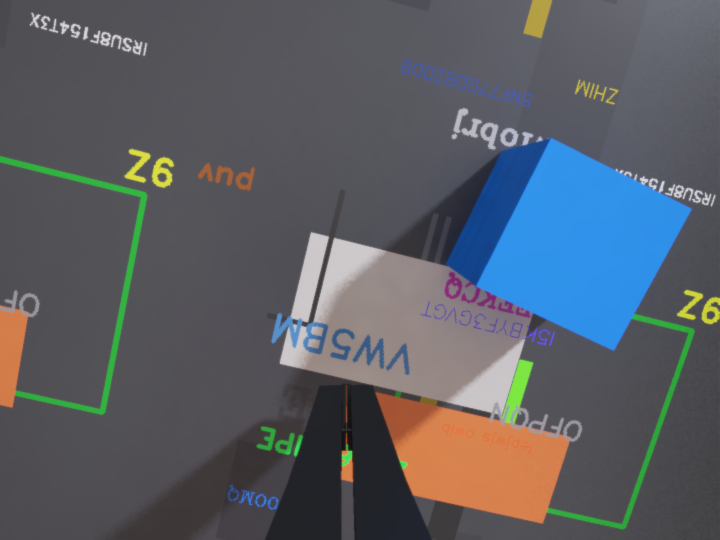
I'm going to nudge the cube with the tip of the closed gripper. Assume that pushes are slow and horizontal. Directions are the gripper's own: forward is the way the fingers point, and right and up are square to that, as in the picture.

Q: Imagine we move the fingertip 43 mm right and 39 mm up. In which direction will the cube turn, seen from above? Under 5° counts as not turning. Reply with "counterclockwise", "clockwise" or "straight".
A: clockwise
